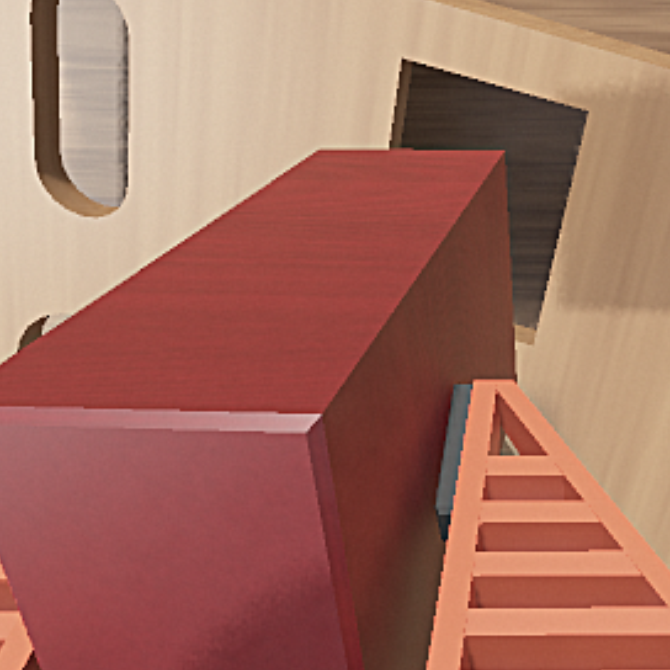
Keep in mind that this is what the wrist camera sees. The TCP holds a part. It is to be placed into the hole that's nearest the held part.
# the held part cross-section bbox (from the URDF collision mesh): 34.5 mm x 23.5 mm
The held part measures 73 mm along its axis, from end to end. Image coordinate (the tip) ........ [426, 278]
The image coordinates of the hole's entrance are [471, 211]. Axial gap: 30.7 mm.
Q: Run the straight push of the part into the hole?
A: No. Twist the part 14° clockwise, as seen from its back end. Then guide it straight in.
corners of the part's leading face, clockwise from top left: [329, 153], [499, 155], [512, 389], [362, 385]
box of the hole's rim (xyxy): [367, 57, 588, 345]
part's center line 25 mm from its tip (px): [376, 353]
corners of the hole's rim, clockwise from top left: [401, 57], [588, 111], [533, 345], [367, 300]
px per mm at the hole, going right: 6.0
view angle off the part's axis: 24°
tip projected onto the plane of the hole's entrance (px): [474, 219]
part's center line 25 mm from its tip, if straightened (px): [369, 348]
